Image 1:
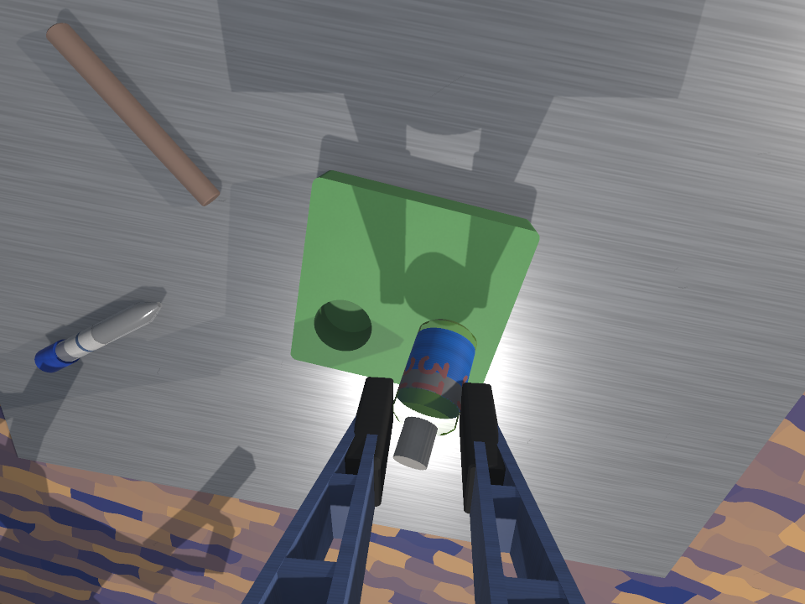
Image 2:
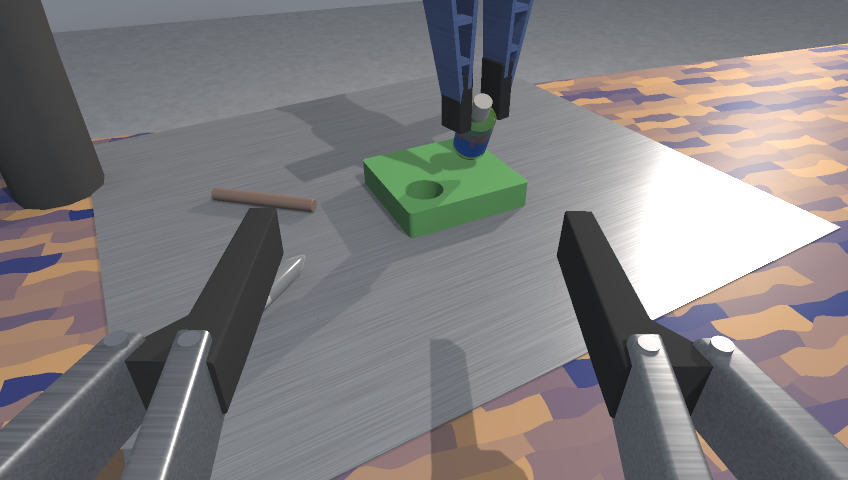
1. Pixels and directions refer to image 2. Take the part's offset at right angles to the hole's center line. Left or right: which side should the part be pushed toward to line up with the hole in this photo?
left

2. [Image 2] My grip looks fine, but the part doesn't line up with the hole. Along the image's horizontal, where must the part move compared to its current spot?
To the left of it.

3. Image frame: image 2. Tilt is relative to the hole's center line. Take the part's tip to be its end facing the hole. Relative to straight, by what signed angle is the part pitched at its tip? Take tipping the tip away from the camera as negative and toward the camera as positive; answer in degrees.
-31°

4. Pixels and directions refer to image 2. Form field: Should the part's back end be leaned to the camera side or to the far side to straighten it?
The back end should be leaned 31° to the far side.

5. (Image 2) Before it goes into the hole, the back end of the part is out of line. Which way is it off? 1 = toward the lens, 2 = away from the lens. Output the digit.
1

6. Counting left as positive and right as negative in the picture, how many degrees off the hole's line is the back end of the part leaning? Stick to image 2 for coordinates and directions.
-7°

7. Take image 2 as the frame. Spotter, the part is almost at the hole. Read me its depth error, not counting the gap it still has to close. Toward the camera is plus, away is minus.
-31 mm

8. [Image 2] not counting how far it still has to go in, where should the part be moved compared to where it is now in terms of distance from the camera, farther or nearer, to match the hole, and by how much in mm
nearer, 31 mm

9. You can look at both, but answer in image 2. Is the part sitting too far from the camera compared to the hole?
Yes
